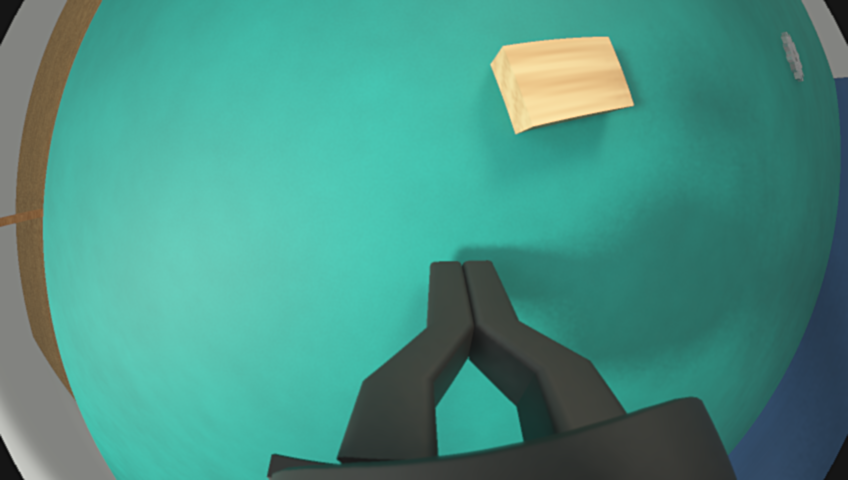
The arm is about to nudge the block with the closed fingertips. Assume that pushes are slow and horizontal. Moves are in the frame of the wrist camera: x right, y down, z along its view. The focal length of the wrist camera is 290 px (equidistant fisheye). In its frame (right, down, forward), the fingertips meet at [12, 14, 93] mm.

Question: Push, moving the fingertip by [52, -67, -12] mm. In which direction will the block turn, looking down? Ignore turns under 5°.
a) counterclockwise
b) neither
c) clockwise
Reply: a

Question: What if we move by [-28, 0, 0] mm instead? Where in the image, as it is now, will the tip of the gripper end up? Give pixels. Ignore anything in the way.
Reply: [373, 282]

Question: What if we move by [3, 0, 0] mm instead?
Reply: [468, 283]
